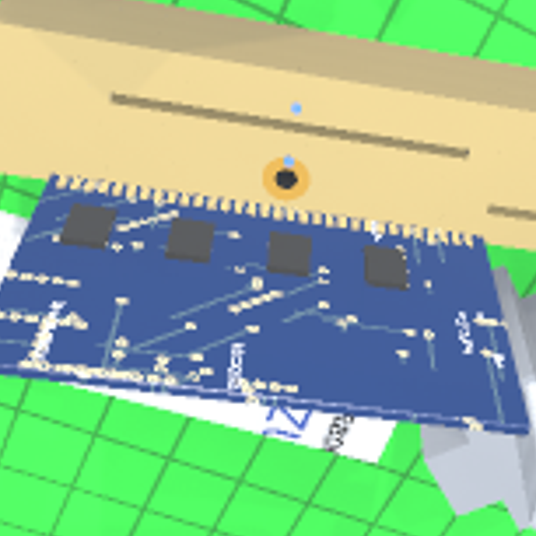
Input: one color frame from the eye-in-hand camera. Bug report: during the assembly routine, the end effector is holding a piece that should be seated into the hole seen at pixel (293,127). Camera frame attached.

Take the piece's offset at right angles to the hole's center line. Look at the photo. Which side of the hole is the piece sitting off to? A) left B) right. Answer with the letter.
A
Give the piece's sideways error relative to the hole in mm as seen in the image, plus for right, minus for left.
-2.5 mm
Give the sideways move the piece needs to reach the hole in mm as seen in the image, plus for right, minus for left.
+2.5 mm
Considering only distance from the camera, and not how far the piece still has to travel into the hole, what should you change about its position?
Move it farther from the camera
